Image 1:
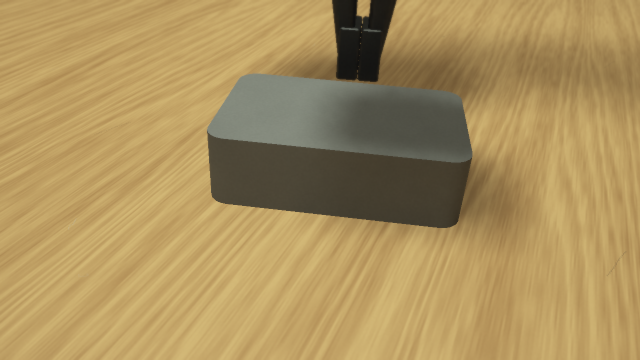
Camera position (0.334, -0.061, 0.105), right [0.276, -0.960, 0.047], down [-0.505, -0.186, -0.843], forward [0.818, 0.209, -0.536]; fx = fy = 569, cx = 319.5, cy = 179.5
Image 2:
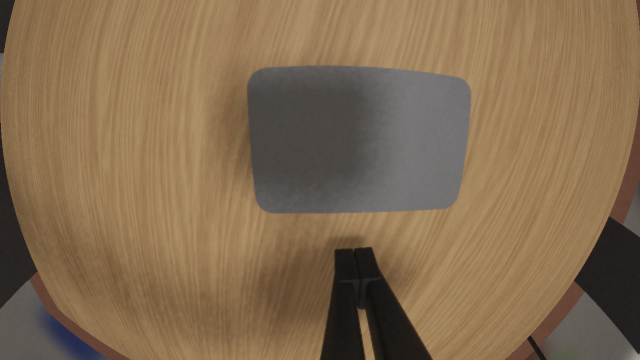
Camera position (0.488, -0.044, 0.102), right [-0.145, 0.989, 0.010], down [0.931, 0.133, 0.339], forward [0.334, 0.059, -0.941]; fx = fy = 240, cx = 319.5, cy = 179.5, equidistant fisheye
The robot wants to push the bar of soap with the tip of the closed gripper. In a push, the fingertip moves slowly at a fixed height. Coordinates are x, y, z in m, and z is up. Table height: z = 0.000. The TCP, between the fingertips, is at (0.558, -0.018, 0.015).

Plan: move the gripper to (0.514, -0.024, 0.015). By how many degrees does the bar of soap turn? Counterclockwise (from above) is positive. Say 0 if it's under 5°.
0

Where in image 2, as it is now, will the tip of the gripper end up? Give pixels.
(359, 172)

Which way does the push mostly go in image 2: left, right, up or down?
up
